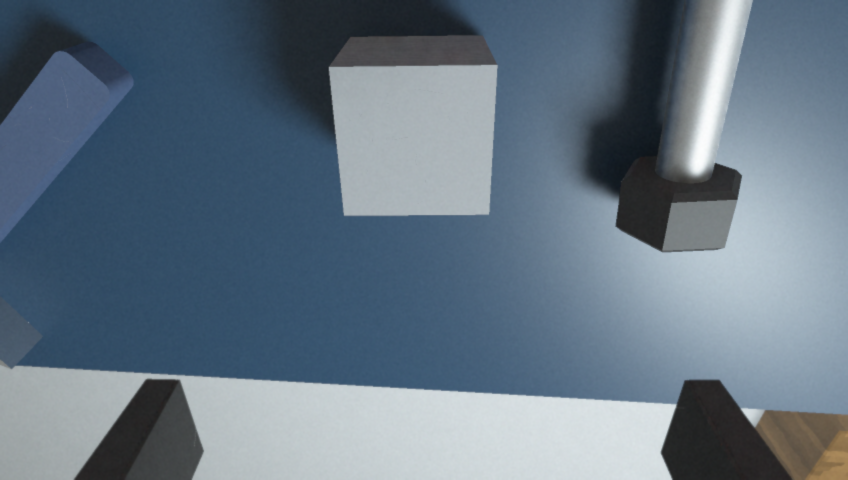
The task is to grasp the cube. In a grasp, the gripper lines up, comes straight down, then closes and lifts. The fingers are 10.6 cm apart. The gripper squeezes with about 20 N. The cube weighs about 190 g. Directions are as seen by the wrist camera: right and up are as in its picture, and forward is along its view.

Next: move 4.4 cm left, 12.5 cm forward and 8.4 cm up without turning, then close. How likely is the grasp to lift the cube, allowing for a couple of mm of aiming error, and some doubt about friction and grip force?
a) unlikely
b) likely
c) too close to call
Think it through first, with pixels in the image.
Open fingertips: (216, 143) and (448, 142)
Their height above the table: 2.2 cm
Way in: a finger hits the cube at (450, 201).
Answer: a
